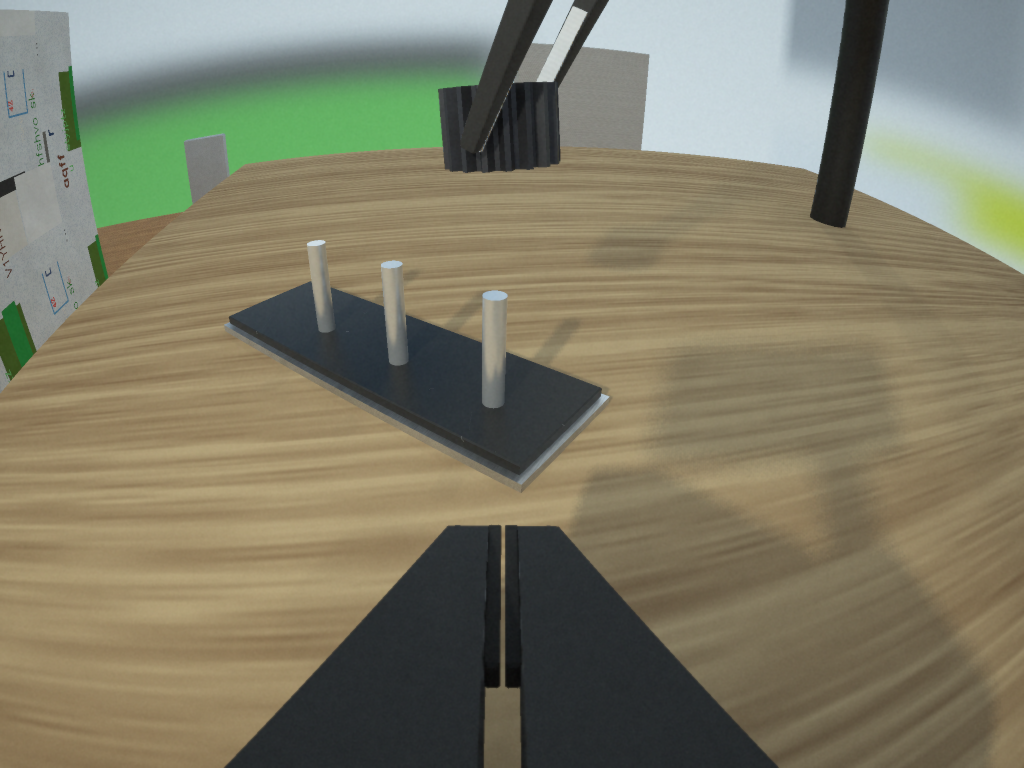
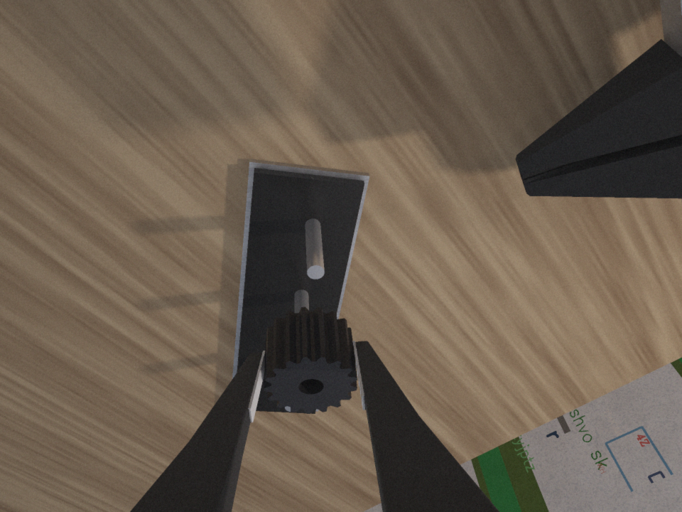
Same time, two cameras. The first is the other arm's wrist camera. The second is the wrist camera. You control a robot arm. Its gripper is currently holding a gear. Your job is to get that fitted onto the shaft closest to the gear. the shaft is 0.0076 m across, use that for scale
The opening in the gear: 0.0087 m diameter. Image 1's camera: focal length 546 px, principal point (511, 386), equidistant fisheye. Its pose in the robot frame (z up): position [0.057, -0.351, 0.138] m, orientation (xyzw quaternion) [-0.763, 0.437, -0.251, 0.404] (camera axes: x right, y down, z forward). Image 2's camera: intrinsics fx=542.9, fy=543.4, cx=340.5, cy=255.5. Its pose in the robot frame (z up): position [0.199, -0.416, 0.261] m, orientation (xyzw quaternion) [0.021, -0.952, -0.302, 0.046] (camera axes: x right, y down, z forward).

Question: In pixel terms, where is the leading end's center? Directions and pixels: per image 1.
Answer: (502, 163)
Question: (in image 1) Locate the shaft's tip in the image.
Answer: (494, 295)
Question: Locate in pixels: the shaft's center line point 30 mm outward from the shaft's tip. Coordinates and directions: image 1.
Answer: (497, 197)
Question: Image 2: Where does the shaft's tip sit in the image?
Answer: (315, 272)
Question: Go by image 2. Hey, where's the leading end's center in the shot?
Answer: (309, 336)
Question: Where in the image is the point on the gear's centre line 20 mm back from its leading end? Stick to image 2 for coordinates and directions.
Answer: (310, 380)
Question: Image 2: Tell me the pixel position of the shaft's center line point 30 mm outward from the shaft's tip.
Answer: (318, 318)
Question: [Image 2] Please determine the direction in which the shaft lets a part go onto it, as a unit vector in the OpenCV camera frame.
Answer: [-0.08, -0.58, 0.81]
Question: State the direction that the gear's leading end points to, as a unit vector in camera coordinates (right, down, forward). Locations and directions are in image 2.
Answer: [-0.08, -0.65, 0.76]
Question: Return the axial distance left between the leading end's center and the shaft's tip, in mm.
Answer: 39 mm
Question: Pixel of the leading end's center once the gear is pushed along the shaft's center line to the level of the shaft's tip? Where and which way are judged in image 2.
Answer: (306, 273)
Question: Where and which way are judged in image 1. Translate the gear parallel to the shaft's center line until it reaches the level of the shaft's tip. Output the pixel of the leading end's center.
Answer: (499, 290)
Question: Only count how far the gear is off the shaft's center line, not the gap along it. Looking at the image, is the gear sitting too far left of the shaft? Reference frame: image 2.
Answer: Yes
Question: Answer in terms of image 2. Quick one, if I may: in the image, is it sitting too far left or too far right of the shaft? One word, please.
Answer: left
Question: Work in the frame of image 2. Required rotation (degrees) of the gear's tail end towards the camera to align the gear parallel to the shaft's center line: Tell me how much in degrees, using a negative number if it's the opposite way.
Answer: 5
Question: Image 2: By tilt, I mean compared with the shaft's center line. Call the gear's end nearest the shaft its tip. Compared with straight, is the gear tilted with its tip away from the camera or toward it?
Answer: It's tilted with its tip toward the camera.
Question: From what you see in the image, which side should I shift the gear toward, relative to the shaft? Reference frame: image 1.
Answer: The left
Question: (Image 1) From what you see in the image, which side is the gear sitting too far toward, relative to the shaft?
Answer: The right
